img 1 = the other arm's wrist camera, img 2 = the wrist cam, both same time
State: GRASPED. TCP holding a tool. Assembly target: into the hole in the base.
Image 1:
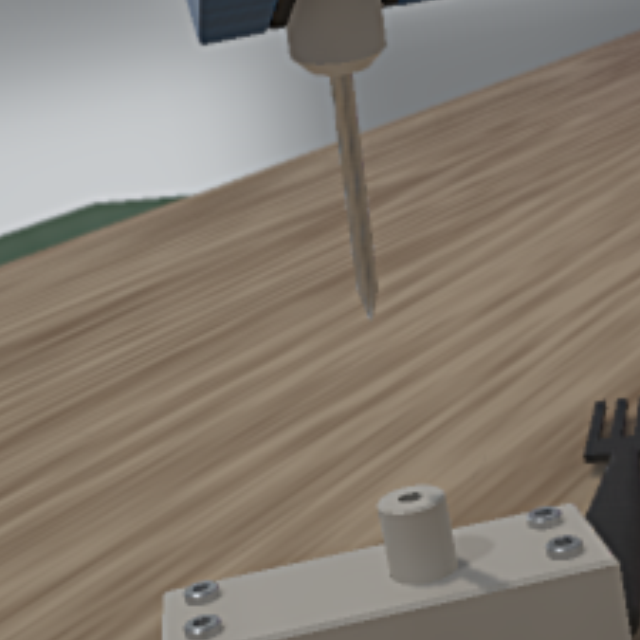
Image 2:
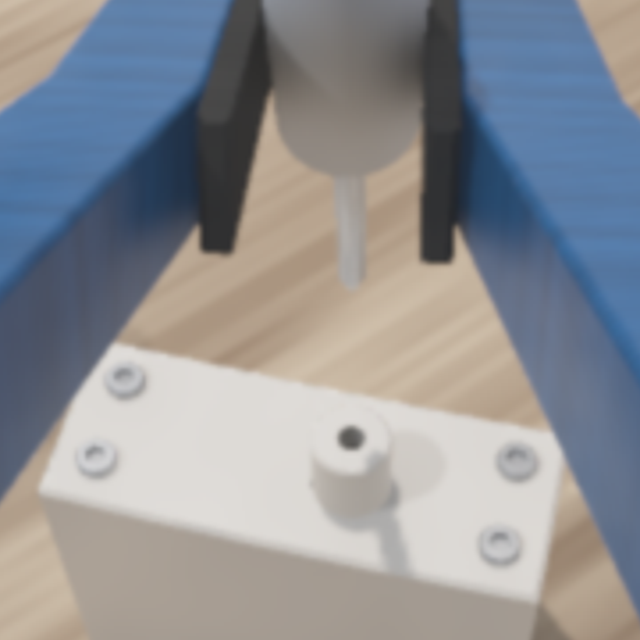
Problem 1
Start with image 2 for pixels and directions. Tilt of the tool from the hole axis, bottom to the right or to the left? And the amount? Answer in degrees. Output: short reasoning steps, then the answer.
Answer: Bottom at (352, 289)
30 mm back along its center line: (349, 144)
If it were straight, that would be at (352, 79)
The difference has a component of 3.7 px to the left
At about 12.17 px/mm, that's 3.7 / 12.17 = 0.3 mm
Its upper end leans asin(0.3 / 30) = 1° that way, so its bottom points to the right
Final answer: 1° right

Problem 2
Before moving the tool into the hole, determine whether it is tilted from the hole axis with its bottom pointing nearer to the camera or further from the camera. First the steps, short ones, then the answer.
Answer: Bottom at (352, 289)
30 mm back along its center line: (349, 144)
If it were straight, that would be at (352, 79)
The difference has a component of 59.1 px nearer to the camera
At about 9.14 px/mm, that's 59.1 / 9.14 = 6.5 mm
Its upper end leans asin(6.5 / 30) = 13° that way, so its bottom points further from the camera
Final answer: further

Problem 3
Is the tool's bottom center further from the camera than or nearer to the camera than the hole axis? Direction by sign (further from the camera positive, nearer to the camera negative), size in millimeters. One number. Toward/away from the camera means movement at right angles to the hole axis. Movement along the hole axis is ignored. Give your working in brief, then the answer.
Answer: Image 2: bottom at (352, 289), hole at (351, 438)
Image 1: bottom at (371, 319), hole at (410, 497)
Let g be the gap along the axis, d the offset away from image 2's camera, and s the offset to the right in image 2
s ≈ 0.2 mm
In image 2 it looks 14.4 mm out along the axis: 0.5 g + 0.86 d = 14.4
In image 1 it looks 22.9 mm out along the axis: 0.94 g + 0.33 d + 0.11 s = 22.9
Solving: g = 23.2 mm, d = 3.3 mm
Final answer: +3.3
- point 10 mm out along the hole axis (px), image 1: (396, 423)
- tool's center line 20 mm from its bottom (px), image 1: (353, 171)
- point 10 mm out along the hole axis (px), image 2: (351, 389)
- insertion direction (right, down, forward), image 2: [-0.04, 0.67, 0.75]
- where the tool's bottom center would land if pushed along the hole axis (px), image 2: (353, 414)
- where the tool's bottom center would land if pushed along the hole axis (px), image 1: (403, 490)
